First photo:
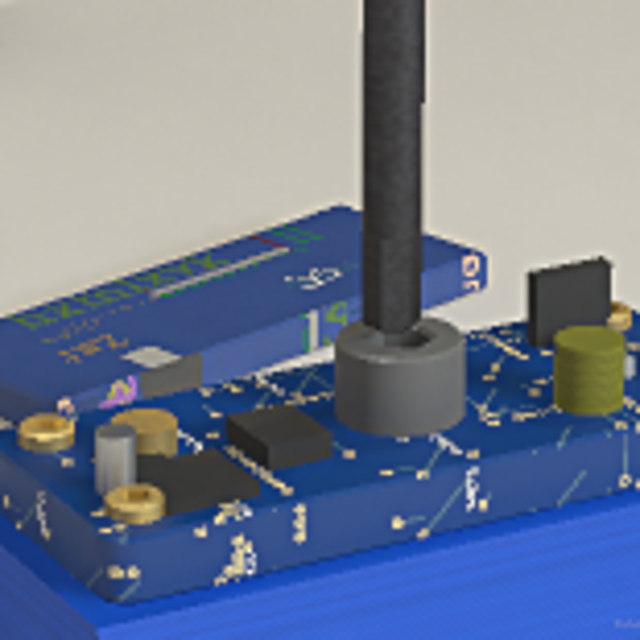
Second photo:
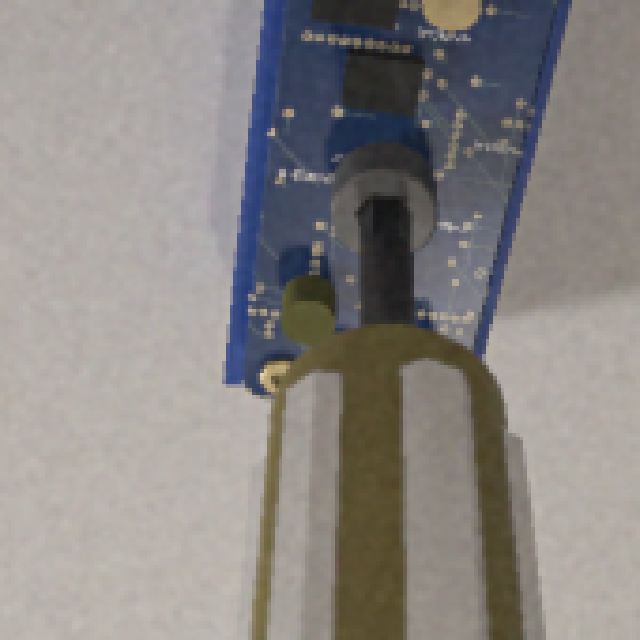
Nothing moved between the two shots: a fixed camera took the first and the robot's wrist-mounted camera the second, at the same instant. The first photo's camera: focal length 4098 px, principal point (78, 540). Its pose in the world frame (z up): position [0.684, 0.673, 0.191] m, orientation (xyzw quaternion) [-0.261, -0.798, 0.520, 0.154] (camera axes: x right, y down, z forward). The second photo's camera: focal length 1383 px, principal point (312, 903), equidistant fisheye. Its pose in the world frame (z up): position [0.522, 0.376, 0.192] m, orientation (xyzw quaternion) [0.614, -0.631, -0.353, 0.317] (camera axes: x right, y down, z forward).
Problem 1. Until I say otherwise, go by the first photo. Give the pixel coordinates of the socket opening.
(400, 335)
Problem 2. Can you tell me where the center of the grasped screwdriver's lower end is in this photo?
(391, 323)
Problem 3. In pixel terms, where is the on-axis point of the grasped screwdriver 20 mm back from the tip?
(392, 133)
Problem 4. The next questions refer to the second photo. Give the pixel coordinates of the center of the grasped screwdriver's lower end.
(385, 215)
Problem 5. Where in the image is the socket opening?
(384, 217)
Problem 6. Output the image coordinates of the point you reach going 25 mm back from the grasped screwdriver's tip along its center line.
(387, 325)
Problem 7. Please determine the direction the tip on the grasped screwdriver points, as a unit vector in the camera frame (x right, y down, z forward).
[0.03, -0.84, 0.55]
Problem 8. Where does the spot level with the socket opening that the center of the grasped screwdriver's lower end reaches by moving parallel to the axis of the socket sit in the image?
(385, 210)
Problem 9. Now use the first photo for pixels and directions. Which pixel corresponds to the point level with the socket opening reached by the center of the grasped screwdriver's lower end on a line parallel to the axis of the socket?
(391, 337)
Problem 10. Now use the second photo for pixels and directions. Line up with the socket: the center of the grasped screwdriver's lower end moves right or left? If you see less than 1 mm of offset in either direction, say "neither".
neither
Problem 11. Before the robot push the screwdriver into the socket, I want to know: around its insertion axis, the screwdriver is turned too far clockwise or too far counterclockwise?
Too far counterclockwise
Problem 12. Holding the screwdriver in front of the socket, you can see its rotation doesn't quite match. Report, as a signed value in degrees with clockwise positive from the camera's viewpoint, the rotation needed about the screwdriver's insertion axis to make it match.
+10 degrees
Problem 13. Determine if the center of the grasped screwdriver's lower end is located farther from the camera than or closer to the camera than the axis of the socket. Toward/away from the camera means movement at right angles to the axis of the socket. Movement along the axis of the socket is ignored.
Closer
